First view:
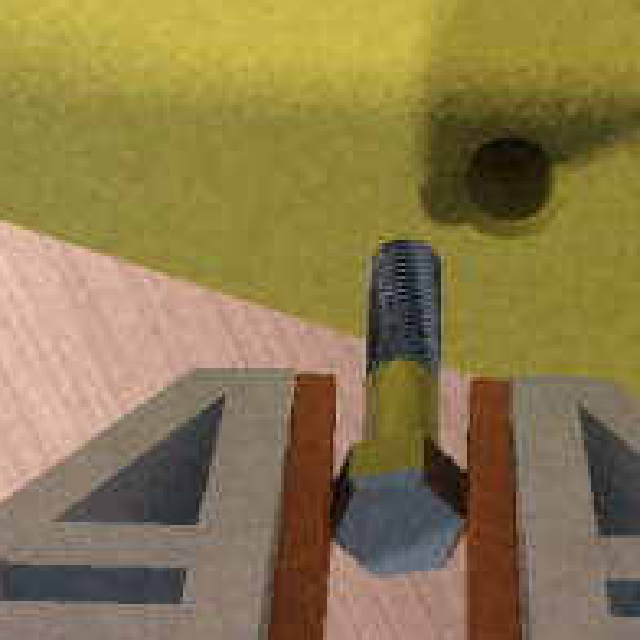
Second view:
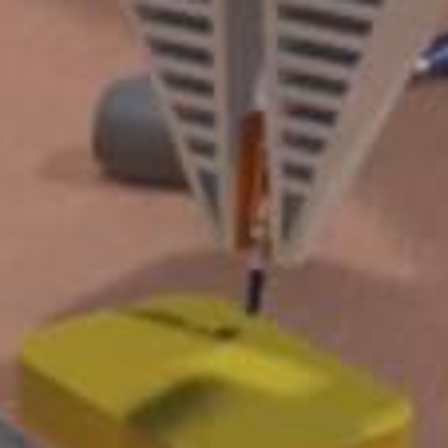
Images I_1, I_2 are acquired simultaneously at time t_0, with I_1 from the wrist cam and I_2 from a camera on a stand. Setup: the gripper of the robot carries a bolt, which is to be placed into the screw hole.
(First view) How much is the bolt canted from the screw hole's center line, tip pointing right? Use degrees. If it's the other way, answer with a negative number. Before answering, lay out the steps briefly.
Tip at (405, 265)
10 mm back along its center line: (401, 413)
If it were straight, that would be at (401, 385)
The difference has a component of 0.7 px left
At about 26.3 px/mm, that's 0.7 / 26.3 = 0.0 mm
Its tail end leans asin(0.0 / 10) = 0° that way
So: 0
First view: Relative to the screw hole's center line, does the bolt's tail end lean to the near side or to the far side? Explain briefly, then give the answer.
If it were straight, the bolt would be seen about 27° from end-on
It's seen about 34° from end-on
Its tail end leans 34 - 27 = 7° to the far side, so its tip points to the near side
So: far side
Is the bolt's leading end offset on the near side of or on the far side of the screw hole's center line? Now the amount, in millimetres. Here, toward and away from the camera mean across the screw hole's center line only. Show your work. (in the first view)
The first view: tip at (405, 265), screw hole at (510, 184)
The second view: tip at (252, 314), screw hole at (223, 330)
Let g be the gap along the axis, d the offset away from the first view's camera, and s the offset to the right in the first view
s ≈ -4.4 mm
In the first view it looks 3.1 mm out along the axis: 0.42 g + 0.91 d + 0.04 s = 3.1
In the second view it looks 2.9 mm out along the axis: 0.92 g + 0.35 d + 0.2 s = 2.9
Solving: g = 3.3 mm, d = 2.1 mm
So: far side, 2.1 mm
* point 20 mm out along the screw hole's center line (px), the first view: (523, 425)
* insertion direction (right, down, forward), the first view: [-0.01, -0.38, 0.92]
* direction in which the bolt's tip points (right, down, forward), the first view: [-0.01, -0.50, 0.87]
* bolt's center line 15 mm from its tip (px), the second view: (262, 231)
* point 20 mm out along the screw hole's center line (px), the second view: (228, 222)
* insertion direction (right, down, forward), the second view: [0.02, 0.86, 0.51]
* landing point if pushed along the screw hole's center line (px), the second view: (251, 332)
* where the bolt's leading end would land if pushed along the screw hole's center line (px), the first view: (406, 230)
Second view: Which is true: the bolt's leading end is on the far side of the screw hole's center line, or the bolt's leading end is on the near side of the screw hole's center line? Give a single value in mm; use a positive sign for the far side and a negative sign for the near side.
-0.4
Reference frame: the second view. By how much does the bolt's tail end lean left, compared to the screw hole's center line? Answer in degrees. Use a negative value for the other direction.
-4
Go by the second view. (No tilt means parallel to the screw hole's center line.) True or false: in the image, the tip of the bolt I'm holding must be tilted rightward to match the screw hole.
True
